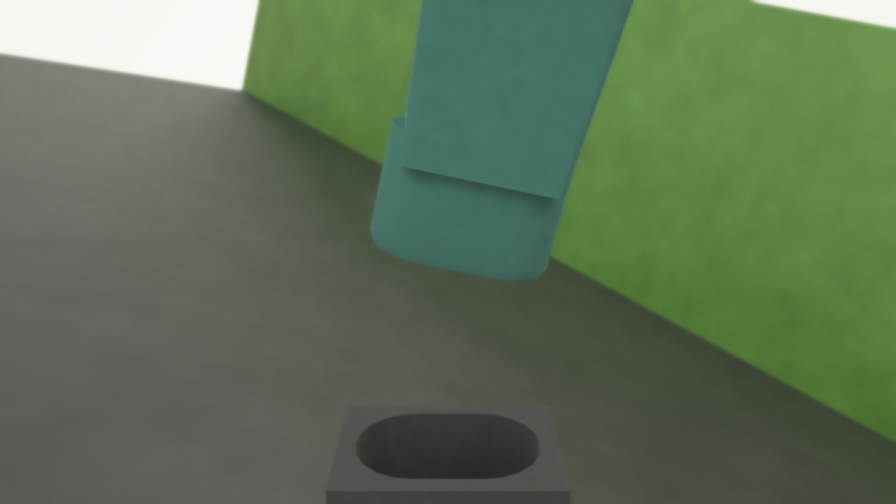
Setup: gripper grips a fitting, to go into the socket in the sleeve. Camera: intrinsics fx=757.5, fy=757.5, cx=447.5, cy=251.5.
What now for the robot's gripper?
Tilt the fitting's rear end 13° left, pivoting on its tip. Roll it 3° clockwise, as seen from its rear end. Move the fitting 1.0 mm left and 1.7 mm farther from the camera. Then slide it straight in.

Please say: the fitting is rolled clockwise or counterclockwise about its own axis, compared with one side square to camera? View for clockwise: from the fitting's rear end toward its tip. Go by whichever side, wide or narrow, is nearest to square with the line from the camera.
counterclockwise
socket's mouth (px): (447, 443)
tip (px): (457, 254)
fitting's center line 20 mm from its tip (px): (503, 62)
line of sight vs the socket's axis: 59°
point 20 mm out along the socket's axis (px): (447, 281)
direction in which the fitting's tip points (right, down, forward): [-0.22, 0.93, 0.30]
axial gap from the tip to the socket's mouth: 23.6 mm
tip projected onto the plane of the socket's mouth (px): (456, 452)
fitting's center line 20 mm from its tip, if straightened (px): (458, 57)
